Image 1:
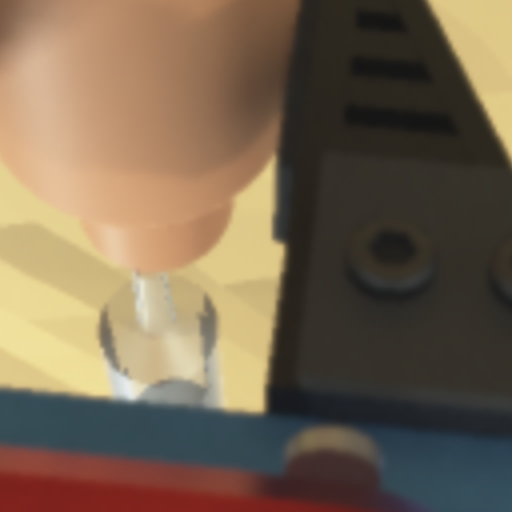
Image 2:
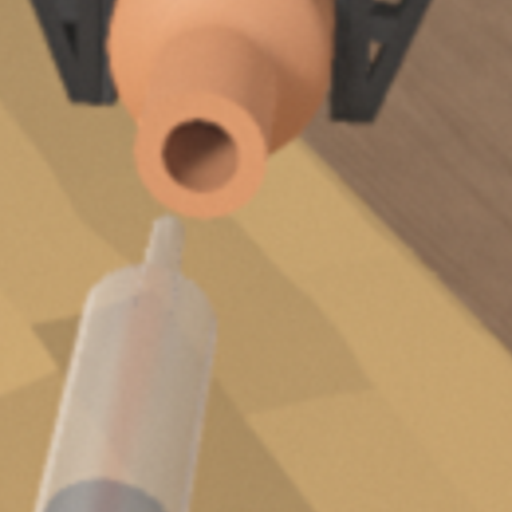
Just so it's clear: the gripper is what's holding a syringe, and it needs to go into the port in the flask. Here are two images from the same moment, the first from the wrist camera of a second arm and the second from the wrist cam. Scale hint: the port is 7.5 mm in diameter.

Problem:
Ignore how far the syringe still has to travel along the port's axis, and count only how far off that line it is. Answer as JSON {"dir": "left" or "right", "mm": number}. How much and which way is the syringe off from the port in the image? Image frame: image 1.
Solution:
{"dir": "left", "mm": 1.5}

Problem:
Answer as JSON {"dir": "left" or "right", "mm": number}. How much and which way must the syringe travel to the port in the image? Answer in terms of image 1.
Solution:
{"dir": "right", "mm": 1.5}

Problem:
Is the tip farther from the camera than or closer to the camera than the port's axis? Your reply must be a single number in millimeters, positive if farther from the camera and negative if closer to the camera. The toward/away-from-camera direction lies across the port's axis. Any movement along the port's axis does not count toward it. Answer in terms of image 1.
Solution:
+0.4

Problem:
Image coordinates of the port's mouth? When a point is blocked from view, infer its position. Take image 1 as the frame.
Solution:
[156, 200]

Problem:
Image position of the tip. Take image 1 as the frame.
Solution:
[147, 263]

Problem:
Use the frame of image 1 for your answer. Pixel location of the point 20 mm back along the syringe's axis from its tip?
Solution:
[161, 344]

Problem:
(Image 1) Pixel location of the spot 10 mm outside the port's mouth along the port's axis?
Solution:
[162, 249]

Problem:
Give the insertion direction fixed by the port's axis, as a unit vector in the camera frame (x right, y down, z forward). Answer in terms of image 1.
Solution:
[0.03, -0.44, -0.90]

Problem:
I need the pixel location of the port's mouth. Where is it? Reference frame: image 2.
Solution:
[200, 156]

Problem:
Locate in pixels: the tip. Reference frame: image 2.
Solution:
[169, 229]

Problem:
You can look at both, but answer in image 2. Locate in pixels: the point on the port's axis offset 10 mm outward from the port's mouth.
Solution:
[190, 210]

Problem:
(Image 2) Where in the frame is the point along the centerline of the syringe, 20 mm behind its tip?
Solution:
[144, 354]

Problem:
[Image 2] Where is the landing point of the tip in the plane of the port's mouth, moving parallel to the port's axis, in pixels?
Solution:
[184, 155]

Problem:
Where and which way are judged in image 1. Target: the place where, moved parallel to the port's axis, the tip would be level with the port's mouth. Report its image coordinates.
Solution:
[137, 198]
